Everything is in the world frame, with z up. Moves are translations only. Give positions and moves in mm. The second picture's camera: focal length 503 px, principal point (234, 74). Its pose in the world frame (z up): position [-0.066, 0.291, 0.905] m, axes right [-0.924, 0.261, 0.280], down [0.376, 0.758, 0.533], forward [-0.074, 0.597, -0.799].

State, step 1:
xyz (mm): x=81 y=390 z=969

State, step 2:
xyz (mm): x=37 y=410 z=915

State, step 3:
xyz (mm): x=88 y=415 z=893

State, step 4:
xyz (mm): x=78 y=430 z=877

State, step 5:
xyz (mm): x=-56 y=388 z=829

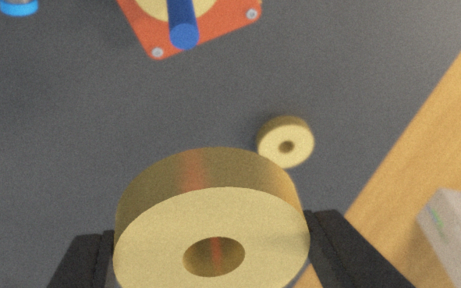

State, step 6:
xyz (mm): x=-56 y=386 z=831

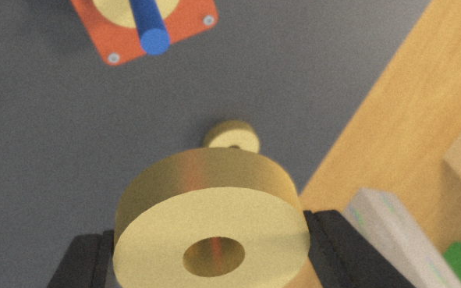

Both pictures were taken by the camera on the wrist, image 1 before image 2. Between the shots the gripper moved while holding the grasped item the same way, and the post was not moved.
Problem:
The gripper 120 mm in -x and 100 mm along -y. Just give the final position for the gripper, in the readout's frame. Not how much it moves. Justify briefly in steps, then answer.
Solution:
Now at x=-56 y=386 z=831
Move by x=-120 y=-100 z=0
x: -56 - 120 = -176
y: 386 - 100 = 286
z: 831 + 0 = 831
Answer: x=-176 y=286 z=831
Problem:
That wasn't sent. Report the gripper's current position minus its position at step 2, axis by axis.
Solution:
x=-93 y=-24 z=-84
